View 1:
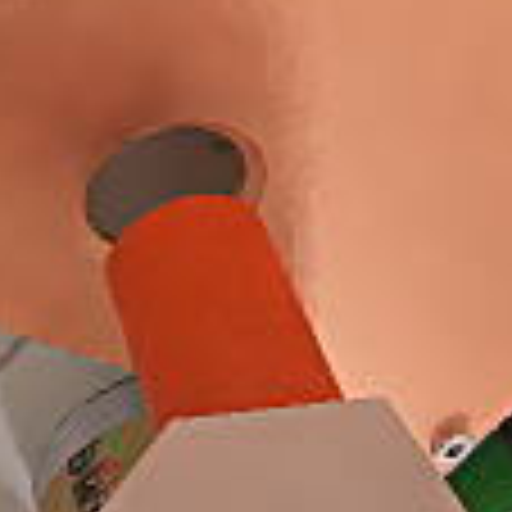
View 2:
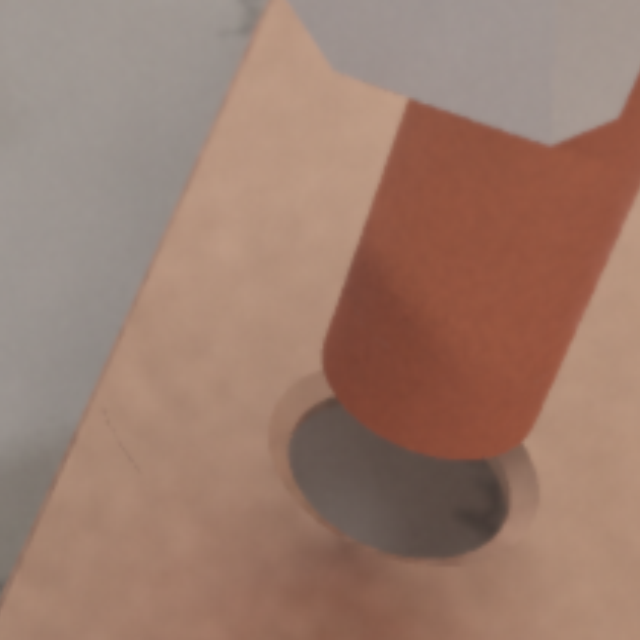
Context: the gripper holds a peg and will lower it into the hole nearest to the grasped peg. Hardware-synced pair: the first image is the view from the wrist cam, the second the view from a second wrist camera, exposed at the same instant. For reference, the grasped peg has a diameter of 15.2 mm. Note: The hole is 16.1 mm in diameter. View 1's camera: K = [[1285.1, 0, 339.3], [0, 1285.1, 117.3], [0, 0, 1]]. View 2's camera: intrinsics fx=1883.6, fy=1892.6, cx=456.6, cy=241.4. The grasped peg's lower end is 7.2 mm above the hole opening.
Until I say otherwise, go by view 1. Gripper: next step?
It's lined up and straight, so slide it straight in.
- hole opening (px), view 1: [170, 198]
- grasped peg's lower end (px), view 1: [187, 255]
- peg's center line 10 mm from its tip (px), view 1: [219, 338]
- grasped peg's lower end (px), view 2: [431, 378]
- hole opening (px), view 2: [405, 459]
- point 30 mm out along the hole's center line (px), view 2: [546, 103]
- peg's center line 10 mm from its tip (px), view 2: [476, 263]
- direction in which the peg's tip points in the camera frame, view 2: [-0.30, 0.77, 0.56]
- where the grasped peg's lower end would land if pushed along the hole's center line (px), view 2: [400, 455]
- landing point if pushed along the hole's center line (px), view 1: [165, 200]
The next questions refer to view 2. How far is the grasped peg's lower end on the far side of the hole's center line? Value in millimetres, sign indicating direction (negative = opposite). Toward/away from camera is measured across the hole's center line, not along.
0.2
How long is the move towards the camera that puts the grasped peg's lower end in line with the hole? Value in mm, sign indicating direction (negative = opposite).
0.2
